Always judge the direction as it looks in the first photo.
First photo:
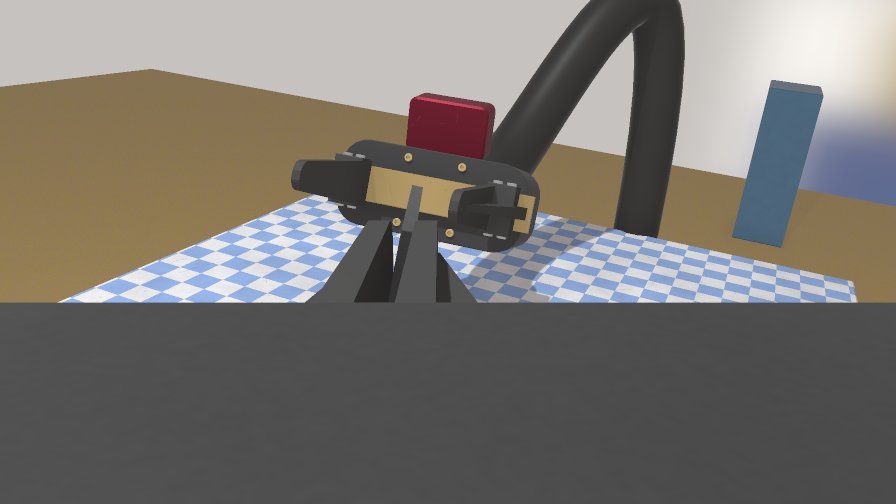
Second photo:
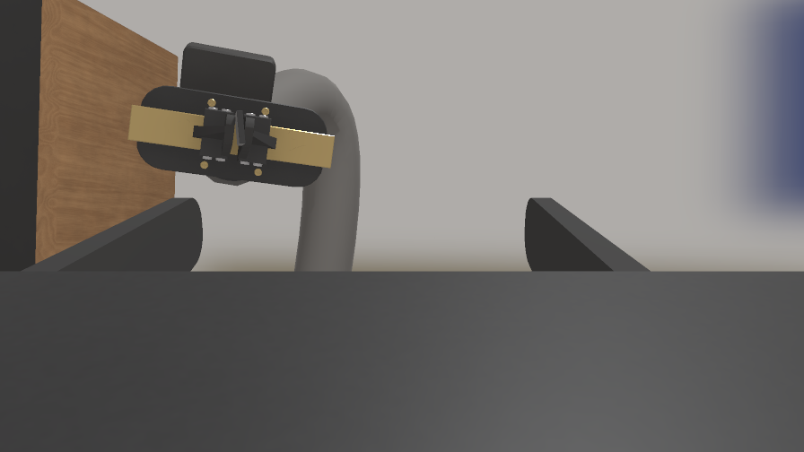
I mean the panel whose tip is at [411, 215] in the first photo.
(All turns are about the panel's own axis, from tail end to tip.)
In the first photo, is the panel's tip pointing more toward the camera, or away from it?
away

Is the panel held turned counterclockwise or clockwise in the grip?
clockwise
